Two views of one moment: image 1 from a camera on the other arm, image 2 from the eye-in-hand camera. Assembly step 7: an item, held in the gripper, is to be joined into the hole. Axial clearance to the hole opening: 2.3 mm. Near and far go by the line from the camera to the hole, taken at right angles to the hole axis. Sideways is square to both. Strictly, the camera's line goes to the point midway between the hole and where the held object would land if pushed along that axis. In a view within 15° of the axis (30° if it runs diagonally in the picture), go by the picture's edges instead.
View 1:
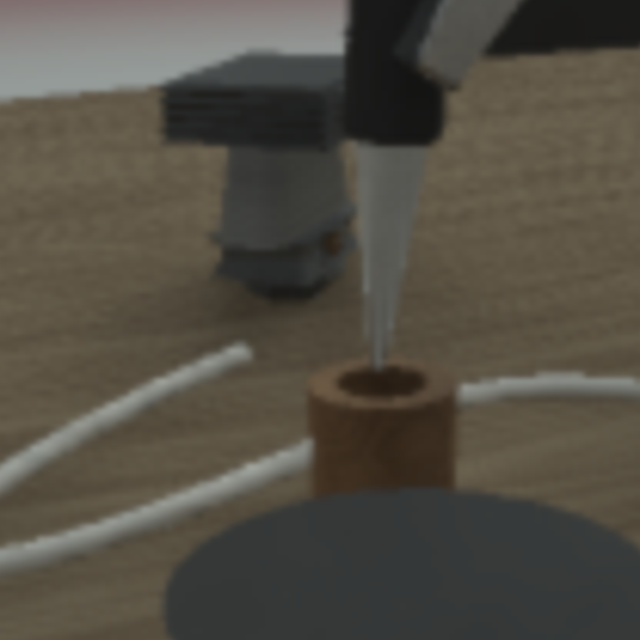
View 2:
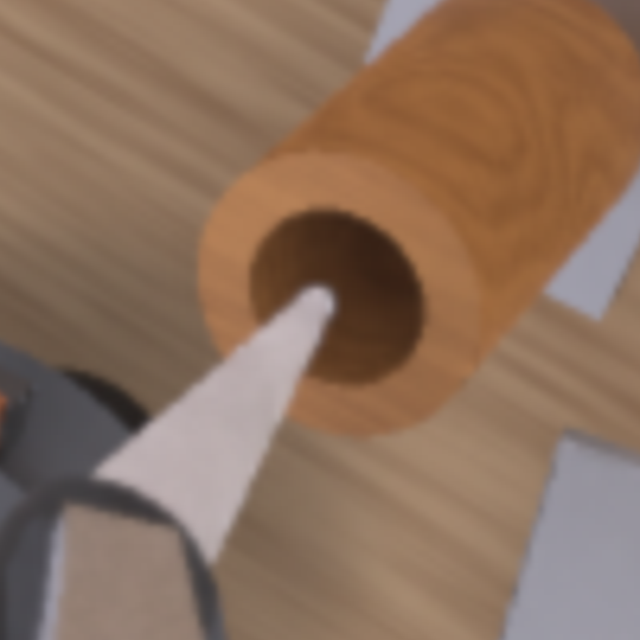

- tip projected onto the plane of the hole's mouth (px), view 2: (331, 288)
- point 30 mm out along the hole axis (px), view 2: (148, 490)

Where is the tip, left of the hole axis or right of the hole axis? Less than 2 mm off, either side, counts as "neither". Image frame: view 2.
neither

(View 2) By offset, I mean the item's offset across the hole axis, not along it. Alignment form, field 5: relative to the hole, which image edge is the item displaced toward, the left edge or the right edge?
Left edge
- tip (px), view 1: (376, 367)
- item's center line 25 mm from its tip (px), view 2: (181, 481)
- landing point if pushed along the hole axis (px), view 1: (377, 381)
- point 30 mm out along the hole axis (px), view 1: (380, 190)
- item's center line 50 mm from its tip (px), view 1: (398, 39)
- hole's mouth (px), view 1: (382, 381)
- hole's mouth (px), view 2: (335, 299)
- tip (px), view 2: (318, 301)
